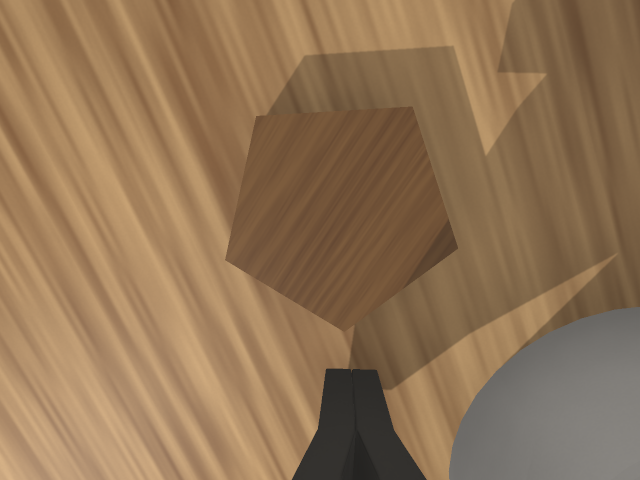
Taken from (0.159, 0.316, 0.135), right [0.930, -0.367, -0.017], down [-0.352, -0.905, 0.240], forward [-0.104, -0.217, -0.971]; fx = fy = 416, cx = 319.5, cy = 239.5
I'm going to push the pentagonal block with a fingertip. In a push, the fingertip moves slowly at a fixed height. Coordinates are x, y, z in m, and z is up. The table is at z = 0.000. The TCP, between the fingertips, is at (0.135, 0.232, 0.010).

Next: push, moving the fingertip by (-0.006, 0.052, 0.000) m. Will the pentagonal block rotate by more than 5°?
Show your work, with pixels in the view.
The push goes from (349, 397) to (273, 269).
In the view, it goes mostly up.
The center of mass is at (338, 212).
The push's line passes left of the center of mass.
Pushing up, left of the center of mass, turns it clockwise.
Answer: Yes.
